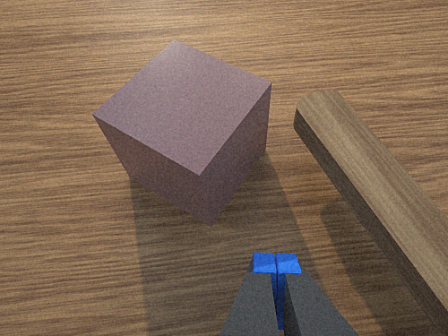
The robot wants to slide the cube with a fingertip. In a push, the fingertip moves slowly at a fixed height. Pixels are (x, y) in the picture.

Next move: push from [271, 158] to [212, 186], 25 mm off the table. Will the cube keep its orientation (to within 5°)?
No.
